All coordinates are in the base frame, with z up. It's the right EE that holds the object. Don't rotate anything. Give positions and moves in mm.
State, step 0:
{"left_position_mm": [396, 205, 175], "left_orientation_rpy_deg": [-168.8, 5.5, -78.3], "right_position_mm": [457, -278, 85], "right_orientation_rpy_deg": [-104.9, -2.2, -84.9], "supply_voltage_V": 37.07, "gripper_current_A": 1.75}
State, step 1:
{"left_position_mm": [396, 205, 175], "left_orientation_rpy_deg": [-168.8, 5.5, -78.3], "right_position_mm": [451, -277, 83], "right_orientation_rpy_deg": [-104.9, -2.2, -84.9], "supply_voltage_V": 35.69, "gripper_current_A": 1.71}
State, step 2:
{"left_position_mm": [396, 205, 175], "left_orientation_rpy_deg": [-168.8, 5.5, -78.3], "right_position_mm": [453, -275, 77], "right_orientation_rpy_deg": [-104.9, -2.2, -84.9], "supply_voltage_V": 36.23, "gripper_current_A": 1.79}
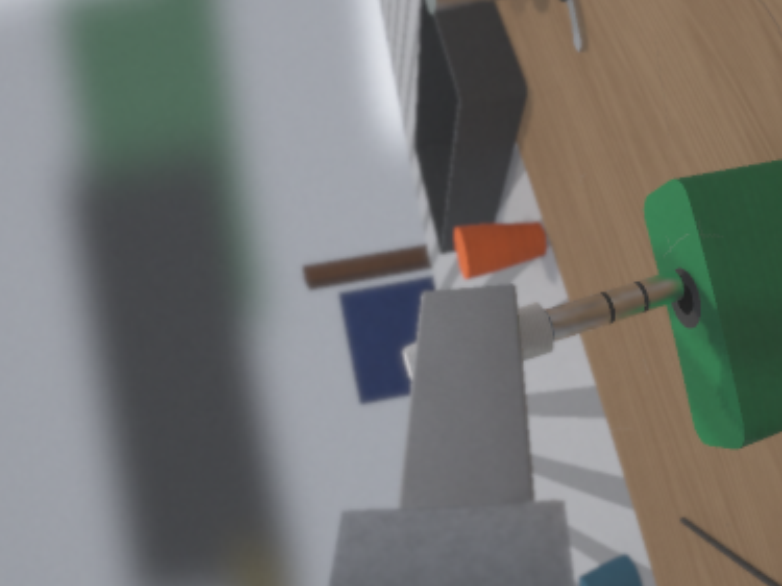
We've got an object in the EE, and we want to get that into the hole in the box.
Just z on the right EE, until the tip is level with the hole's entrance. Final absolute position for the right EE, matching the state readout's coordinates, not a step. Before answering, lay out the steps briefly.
Now at [453, -275, 77]
Move by [0, 0, -2]
x: 453 + 0 = 453
y: -275 + 0 = -275
z: 77 - 2 = 75
Final answer: [453, -275, 75]

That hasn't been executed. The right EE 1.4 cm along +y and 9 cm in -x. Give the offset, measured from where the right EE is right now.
[-90, 14, 0]

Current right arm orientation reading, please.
[-104.9, -2.2, -84.9]
